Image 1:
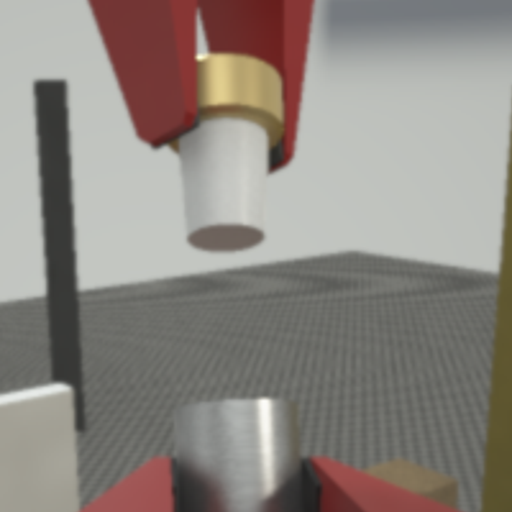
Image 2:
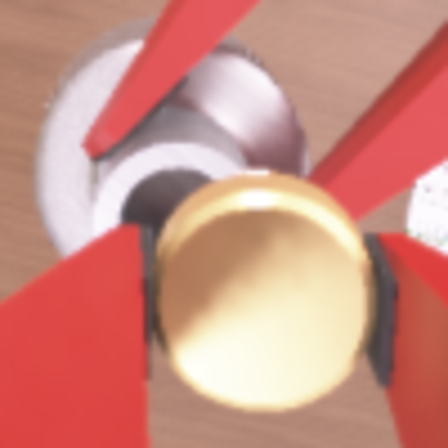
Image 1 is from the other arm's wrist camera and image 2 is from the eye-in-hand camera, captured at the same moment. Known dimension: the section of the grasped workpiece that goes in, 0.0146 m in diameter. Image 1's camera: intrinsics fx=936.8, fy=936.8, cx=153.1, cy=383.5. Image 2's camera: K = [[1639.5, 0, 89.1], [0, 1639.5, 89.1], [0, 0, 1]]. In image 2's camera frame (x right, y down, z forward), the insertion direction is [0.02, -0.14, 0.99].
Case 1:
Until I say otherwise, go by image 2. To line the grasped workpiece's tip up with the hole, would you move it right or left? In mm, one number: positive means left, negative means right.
7.5
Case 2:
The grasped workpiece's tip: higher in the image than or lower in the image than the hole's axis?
higher
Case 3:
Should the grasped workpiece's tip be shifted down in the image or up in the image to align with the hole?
down
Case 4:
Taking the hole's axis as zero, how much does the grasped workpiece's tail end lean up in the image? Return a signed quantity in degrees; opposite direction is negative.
-1.2
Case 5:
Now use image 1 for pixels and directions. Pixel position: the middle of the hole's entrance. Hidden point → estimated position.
x=235, y=408
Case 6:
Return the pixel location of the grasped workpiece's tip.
x=225, y=238
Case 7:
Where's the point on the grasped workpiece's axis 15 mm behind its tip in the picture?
x=223, y=154
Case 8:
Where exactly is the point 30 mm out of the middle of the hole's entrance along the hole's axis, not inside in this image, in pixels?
x=226, y=238
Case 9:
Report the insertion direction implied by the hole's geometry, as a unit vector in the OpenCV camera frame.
[0.04, 0.99, -0.16]
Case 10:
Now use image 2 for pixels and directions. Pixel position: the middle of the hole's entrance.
x=178, y=226
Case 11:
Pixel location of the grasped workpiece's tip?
x=256, y=229
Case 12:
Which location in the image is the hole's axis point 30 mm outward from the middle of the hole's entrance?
x=186, y=289
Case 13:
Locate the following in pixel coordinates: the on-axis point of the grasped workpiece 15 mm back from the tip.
x=259, y=266
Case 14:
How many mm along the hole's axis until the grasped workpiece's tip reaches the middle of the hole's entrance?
26.8 mm
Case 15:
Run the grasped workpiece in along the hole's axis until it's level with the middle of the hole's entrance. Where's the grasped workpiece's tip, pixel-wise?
x=239, y=180
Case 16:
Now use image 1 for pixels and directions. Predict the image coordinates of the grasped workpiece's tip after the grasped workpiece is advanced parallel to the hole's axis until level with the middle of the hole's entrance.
x=234, y=400
